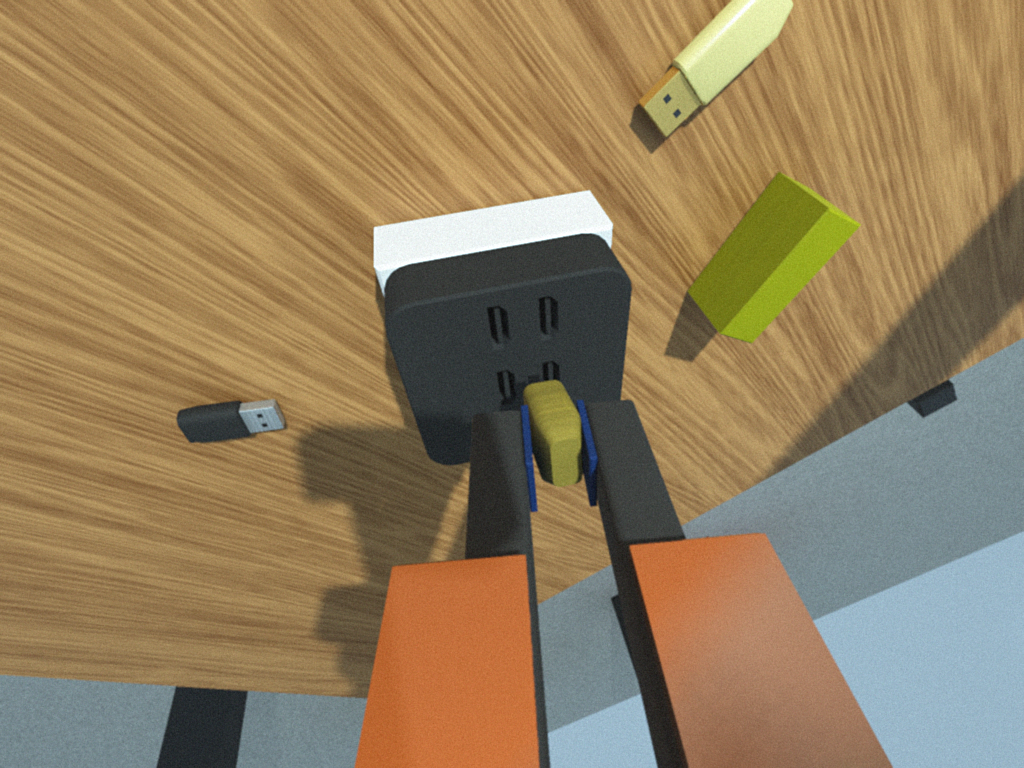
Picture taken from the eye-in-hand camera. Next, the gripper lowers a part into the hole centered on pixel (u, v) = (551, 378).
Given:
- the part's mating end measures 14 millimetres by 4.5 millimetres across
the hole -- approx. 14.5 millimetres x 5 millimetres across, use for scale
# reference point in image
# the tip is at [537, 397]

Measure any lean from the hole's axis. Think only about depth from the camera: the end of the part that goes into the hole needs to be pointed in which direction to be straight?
Toward the camera
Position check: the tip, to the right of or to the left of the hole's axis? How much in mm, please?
left, 5.4 mm
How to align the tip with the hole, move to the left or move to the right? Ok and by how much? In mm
right, 5.4 mm
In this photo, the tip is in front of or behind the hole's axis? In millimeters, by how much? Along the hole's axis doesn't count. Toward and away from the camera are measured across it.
in front, 6.4 mm
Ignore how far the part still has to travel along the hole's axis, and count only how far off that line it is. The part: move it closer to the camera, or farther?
Farther
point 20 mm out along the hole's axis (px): [569, 429]
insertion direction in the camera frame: [-0.20, -0.69, 0.69]
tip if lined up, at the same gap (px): [560, 405]
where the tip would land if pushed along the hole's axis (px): [529, 370]
